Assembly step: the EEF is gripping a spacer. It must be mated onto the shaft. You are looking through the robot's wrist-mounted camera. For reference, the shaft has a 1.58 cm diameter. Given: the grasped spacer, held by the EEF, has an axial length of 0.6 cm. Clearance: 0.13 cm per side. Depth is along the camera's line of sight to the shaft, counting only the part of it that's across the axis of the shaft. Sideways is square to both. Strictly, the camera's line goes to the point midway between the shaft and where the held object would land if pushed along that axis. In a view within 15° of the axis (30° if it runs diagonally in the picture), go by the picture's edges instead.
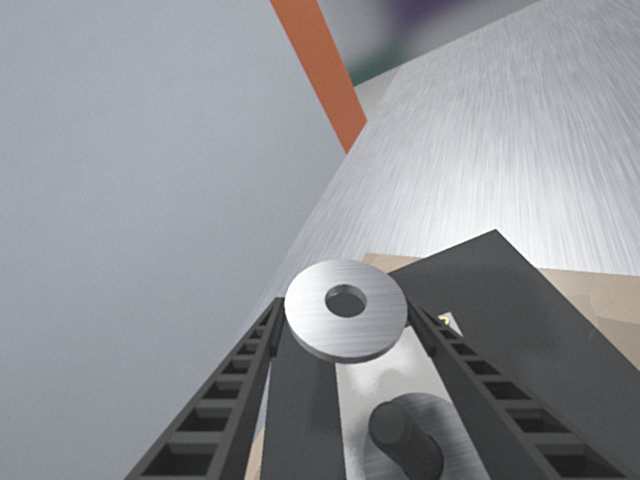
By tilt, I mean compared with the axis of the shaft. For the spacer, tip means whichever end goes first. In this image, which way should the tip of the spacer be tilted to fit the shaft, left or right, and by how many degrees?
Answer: Right, 23 degrees

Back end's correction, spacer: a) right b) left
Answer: b

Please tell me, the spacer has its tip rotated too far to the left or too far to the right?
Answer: Too far to the left.

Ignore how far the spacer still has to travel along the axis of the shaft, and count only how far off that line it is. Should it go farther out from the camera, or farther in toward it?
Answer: Farther in toward the camera, 40.0 mm.

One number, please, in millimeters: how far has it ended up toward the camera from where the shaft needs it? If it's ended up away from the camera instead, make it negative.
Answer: -40.0 mm

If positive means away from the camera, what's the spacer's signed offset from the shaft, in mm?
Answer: +40.0 mm

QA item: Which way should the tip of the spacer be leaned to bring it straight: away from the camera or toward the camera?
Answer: The tip should be leaned 17° toward the camera.
